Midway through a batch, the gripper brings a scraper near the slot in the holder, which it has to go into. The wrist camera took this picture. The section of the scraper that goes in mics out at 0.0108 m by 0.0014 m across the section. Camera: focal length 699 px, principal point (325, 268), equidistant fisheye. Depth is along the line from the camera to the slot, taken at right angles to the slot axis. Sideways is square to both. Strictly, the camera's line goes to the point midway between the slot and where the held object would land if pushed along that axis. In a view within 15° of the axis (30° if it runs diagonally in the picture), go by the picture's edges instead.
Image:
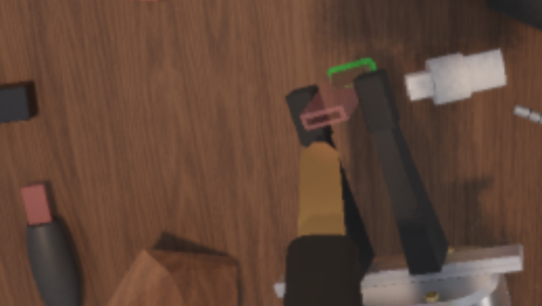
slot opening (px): (323, 118)
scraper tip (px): (319, 143)
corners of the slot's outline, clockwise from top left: (304, 119), (339, 110), (341, 117), (307, 126)
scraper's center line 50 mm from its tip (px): (321, 230)
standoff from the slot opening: 11.9 mm
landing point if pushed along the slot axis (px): (330, 126)
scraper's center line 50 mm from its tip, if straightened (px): (261, 238)
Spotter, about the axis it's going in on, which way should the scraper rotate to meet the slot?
Counterclockwise
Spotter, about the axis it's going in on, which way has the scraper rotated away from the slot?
Clockwise
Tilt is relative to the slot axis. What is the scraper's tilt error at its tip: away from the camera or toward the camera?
The tip is off by 12° away from the camera.
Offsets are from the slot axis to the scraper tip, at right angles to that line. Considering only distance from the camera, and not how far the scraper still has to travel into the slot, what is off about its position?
It is too far from the camera
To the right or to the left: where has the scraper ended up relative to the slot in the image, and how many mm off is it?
To the right, 3.1 mm
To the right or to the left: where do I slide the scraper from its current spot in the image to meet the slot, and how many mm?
To the left, 3.1 mm
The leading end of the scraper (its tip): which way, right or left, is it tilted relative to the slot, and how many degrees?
Left, 13°
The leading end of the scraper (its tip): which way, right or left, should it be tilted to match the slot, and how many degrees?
Right, 13°
